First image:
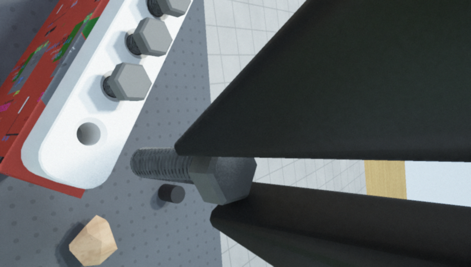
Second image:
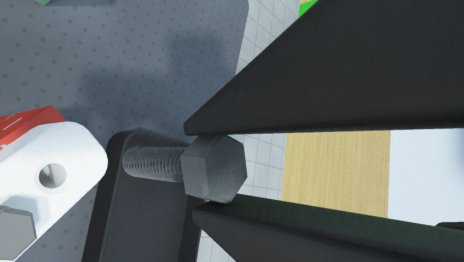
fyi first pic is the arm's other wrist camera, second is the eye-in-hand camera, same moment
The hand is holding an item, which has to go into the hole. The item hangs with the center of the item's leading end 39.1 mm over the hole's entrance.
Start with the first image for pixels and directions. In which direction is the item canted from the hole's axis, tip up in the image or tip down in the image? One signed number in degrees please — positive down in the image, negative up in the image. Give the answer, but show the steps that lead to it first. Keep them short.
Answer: Tip at (143, 162)
30 mm back along its center line: (228, 168)
If it were straight, that would be at (227, 169)
The difference has a component of 1.5 px up in the image
At about 5.19 px/mm, that's 1.5 / 5.19 = 0.3 mm
Its tail end leans asin(0.3 / 30) = 1° that way, so its tip points down in the image
So: +1

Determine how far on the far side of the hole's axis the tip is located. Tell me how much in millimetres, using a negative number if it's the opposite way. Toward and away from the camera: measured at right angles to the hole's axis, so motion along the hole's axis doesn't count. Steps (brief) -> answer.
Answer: The first image: tip at (143, 162), hole at (91, 134)
The second image: tip at (135, 161), hole at (55, 176)
Let g be the gap along the axis, d the offset away from the first image's camera, and s the offset downward in the first image
s ≈ 8.0 mm
In the first image it looks 12.0 mm out along the axis: 0.38 g + 0.92 d - 0.08 s = 12.0
In the second image it looks 16.6 mm out along the axis: 0.33 g - 0.93 d + 0.15 s = 16.6
Solving: g = 39.5 mm, d = -2.6 mm
So: -2.6

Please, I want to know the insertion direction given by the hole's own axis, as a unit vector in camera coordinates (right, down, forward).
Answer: [-0.74, 0.01, 0.67]

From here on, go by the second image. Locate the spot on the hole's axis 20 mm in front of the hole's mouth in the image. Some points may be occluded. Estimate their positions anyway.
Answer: (81, 181)

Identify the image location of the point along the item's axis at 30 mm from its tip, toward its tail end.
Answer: (219, 167)

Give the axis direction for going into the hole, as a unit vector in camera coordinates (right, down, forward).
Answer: [-0.76, 0.02, 0.65]

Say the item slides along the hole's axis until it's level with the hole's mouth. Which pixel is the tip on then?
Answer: (73, 157)

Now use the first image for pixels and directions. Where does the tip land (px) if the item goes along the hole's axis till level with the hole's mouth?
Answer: (82, 156)
